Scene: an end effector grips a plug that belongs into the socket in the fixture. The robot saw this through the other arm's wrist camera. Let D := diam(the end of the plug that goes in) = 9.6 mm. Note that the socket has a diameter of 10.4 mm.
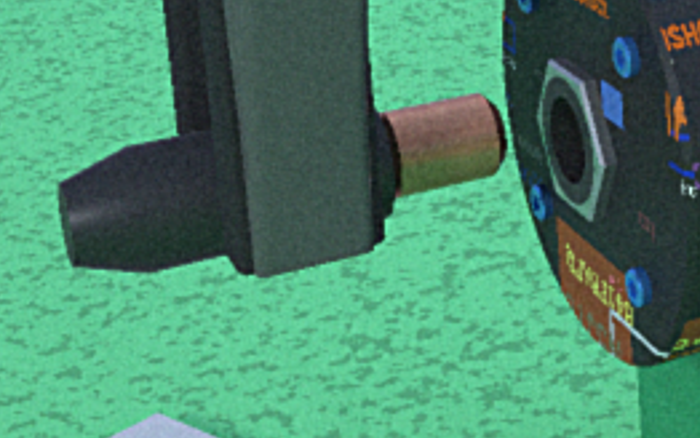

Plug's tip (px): (496, 132)
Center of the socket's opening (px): (567, 140)
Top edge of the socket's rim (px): (558, 96)
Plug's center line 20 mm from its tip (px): (321, 169)
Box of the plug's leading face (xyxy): [485, 102, 507, 161]
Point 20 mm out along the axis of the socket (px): (399, 177)
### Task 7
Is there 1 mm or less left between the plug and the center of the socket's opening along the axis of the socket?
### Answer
No
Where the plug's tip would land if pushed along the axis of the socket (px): (564, 117)
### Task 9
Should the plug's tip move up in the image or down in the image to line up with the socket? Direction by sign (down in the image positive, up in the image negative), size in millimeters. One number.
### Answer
3
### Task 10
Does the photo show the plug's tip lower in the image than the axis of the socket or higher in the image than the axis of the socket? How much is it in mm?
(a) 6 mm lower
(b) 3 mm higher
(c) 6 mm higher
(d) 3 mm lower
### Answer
b
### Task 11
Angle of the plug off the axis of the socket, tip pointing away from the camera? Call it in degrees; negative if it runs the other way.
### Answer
0.0
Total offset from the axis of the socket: 3 mm
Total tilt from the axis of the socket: 0.0 degrees
